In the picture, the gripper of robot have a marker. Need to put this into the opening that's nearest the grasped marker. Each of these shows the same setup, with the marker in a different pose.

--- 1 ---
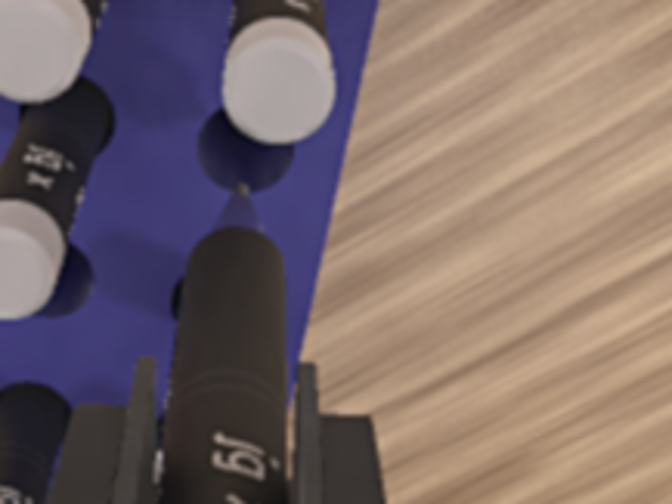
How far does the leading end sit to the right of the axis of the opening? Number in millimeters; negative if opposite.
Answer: 0
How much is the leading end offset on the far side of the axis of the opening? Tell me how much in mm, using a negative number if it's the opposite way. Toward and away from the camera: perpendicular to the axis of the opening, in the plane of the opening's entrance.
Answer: -2
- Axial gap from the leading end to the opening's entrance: 19 mm

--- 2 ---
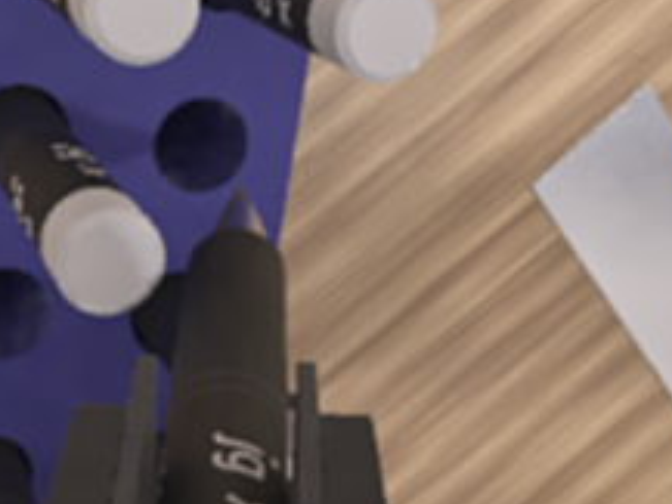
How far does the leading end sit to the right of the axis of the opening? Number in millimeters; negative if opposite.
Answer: 0
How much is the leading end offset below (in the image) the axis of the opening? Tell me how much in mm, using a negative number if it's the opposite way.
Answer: 1
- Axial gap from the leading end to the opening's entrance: 17 mm

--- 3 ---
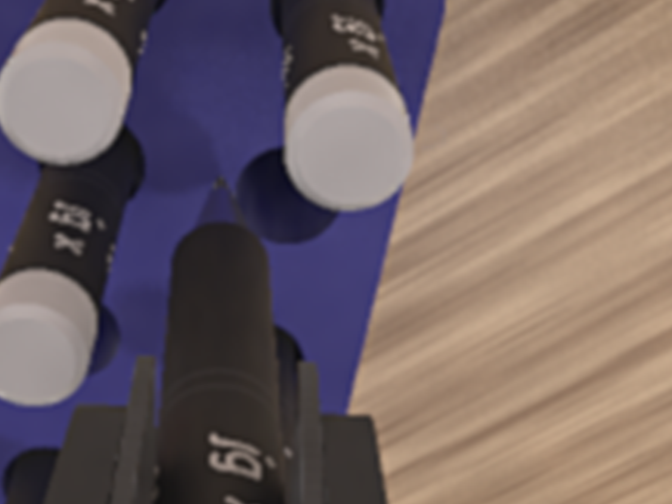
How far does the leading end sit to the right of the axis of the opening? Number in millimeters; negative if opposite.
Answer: -9
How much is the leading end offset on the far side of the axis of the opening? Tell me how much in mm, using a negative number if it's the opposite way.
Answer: -2
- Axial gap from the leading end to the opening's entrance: 1 mm

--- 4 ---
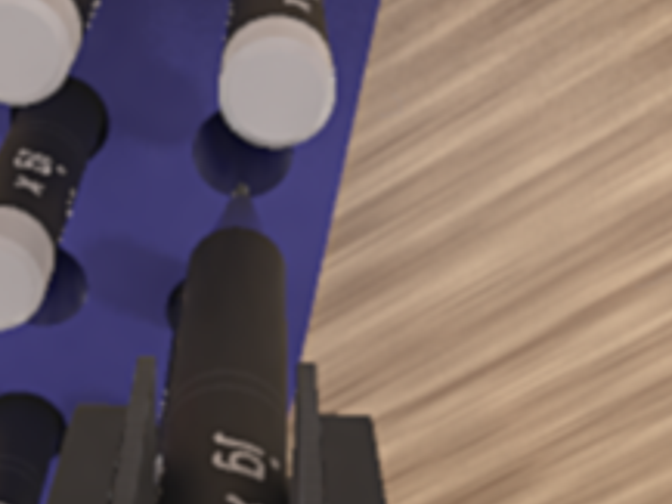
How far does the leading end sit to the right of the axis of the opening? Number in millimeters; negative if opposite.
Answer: 0
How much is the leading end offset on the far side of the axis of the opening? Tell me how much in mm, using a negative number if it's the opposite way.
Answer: -1
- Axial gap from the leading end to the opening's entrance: 14 mm

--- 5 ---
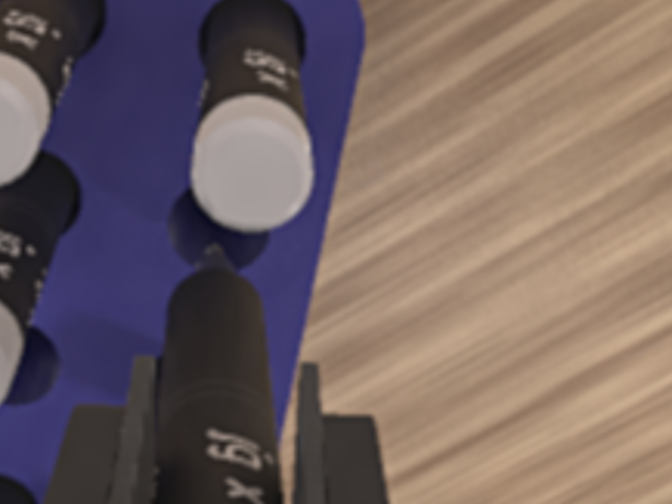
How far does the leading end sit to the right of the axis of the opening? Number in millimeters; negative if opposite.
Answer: -1
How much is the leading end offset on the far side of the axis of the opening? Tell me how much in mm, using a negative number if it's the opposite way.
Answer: 1
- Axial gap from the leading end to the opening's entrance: 6 mm

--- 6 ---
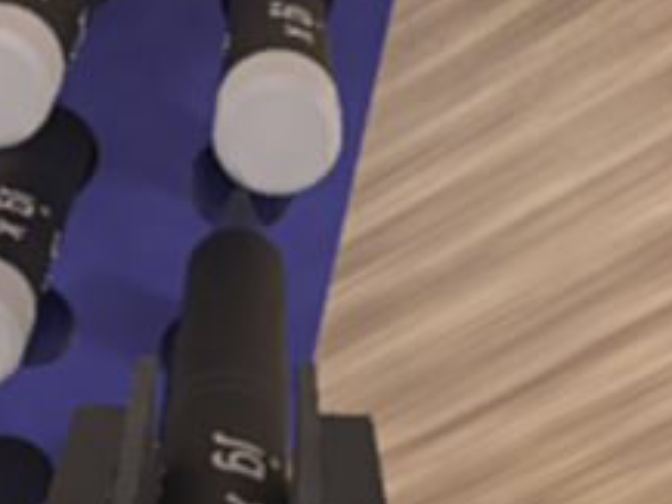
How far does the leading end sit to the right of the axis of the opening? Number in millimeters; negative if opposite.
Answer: 0
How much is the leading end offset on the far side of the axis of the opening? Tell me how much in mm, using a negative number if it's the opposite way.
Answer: 0
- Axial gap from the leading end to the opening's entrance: 2 mm

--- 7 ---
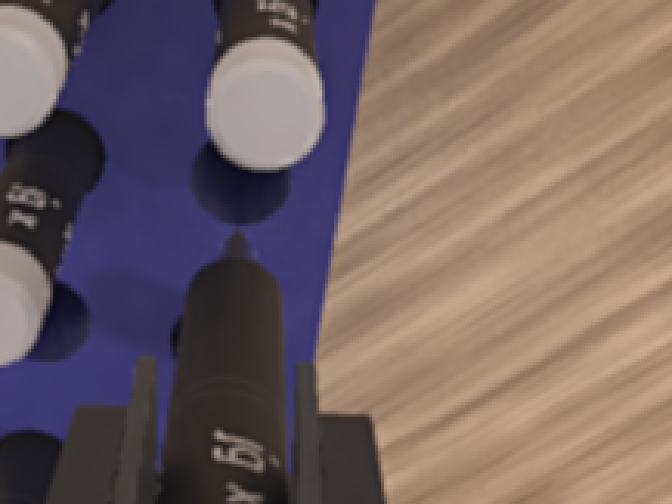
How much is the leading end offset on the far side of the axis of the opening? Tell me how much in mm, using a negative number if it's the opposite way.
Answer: 3
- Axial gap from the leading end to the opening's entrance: 12 mm

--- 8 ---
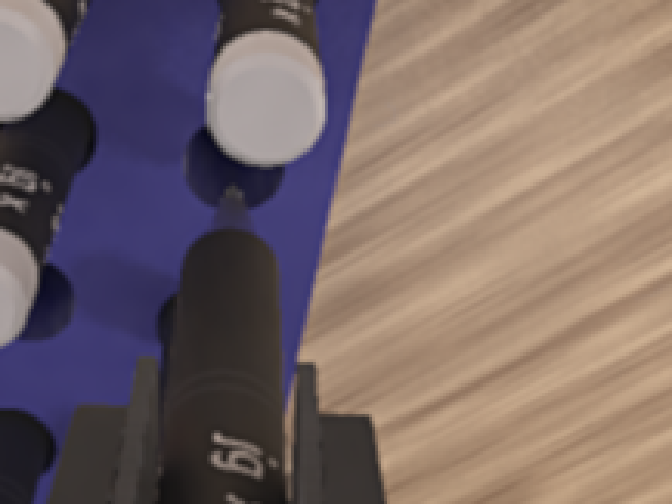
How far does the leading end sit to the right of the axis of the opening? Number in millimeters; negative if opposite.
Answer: 0
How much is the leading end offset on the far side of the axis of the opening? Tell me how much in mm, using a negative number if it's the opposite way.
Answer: -1
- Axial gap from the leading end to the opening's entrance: 10 mm
